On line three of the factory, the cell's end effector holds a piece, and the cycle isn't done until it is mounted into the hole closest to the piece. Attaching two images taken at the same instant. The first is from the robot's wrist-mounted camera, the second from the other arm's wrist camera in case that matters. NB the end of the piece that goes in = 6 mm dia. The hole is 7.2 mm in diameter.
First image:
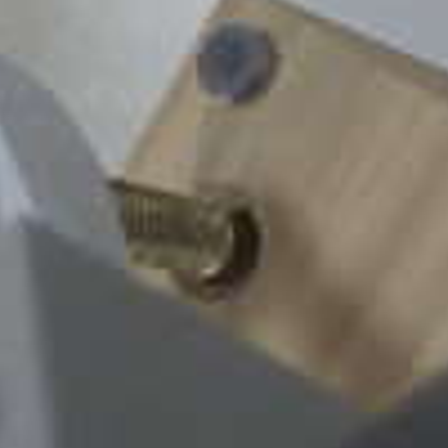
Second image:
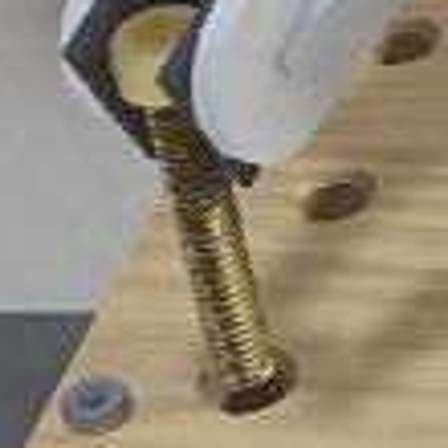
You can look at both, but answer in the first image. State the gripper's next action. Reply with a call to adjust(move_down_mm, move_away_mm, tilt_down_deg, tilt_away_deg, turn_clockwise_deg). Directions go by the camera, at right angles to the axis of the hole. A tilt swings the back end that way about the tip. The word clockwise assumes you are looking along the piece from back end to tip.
adjust(0.0, 0.0, 0, 0, 0)
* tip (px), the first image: (204, 238)
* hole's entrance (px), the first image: (213, 241)
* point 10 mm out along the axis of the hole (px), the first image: (134, 223)
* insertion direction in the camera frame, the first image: [0.73, 0.20, 0.66]
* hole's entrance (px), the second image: (246, 379)
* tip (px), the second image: (244, 369)
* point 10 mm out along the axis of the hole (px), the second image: (226, 296)
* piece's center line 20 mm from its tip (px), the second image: (201, 197)
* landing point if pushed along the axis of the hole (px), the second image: (246, 379)
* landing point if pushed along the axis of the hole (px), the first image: (213, 241)
